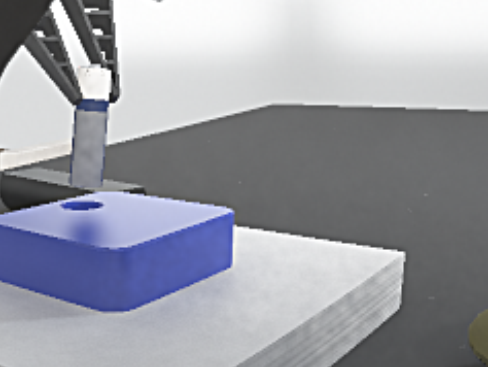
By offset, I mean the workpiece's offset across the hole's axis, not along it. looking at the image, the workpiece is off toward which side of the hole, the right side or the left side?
the right side

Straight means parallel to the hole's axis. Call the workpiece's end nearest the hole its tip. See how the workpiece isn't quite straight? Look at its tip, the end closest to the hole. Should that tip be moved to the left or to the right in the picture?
Right

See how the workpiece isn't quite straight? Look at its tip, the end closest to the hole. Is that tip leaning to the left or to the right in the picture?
Left
